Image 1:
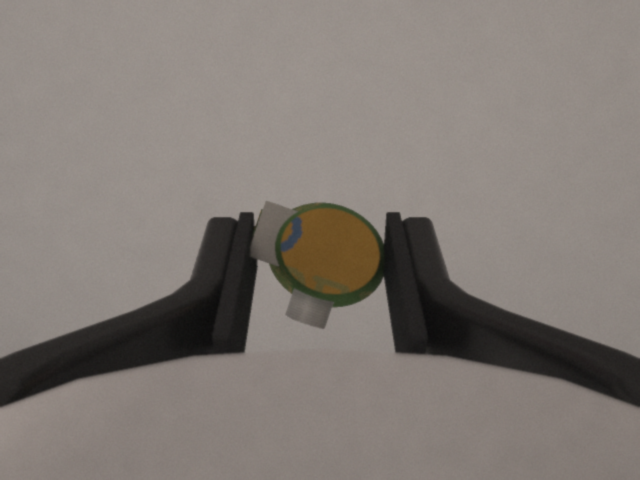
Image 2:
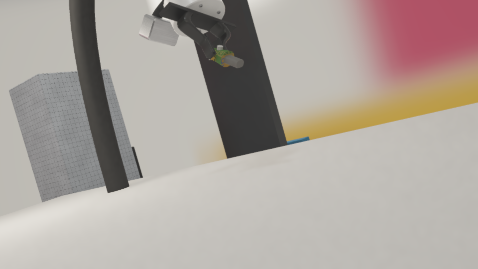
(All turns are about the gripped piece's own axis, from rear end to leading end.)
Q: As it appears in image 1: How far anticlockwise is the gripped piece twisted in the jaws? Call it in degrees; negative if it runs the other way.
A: -18.8
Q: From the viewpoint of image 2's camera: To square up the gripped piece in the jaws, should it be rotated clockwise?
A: yes
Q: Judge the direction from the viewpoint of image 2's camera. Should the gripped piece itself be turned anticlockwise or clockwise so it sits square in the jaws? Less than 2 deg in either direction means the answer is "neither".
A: clockwise
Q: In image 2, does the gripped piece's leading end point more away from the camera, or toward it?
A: toward
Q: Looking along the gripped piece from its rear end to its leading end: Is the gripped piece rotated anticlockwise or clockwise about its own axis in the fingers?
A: clockwise
